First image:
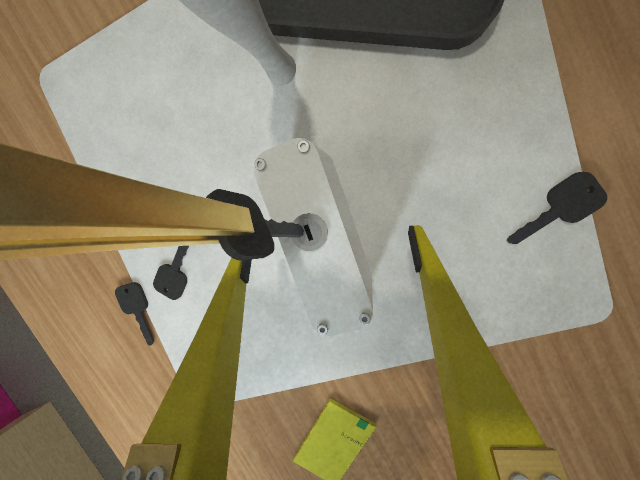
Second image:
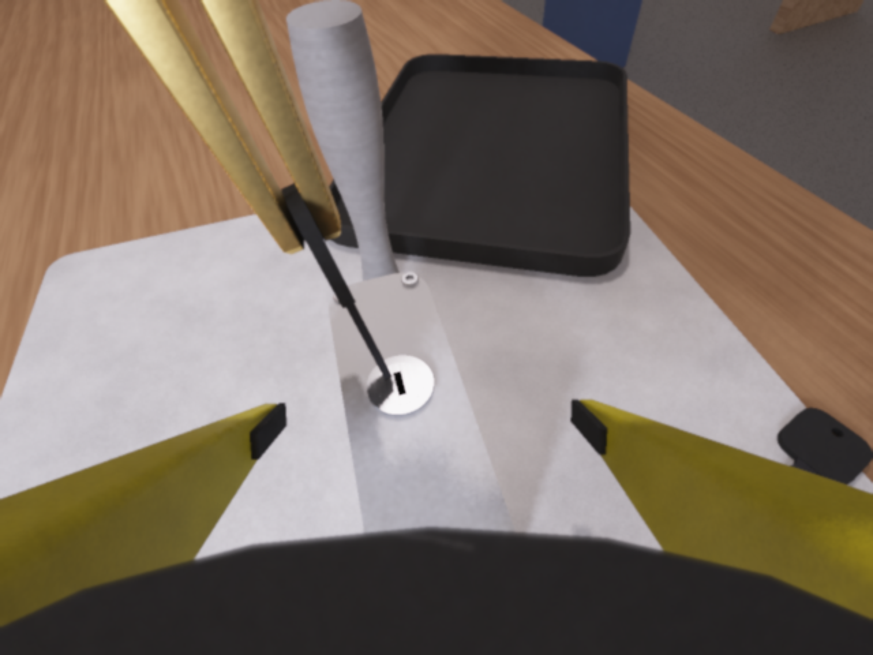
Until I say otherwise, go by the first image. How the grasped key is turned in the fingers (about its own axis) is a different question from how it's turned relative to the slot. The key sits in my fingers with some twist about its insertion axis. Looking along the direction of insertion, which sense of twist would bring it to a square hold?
Clockwise

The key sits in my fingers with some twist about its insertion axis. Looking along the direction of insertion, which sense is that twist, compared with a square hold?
Counterclockwise

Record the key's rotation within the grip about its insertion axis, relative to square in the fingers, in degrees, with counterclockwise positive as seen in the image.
+10.2°

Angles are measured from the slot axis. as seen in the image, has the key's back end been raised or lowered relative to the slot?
it's been raised.

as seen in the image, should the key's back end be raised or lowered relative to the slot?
it should be lowered.

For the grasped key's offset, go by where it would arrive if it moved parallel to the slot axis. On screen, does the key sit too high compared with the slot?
Yes

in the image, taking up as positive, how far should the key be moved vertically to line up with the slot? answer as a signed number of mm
-1.7 mm

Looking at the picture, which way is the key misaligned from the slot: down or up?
Up

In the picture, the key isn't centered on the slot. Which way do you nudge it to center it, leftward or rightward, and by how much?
Rightward, 3.6 mm

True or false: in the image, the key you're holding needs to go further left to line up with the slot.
False

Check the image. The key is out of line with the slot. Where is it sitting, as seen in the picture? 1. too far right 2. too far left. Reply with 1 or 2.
2

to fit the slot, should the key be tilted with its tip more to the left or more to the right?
left

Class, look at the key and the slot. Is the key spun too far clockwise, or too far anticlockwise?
anticlockwise

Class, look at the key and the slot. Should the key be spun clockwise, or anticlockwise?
clockwise

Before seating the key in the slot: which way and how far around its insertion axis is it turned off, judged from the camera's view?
counterclockwise 10.2°
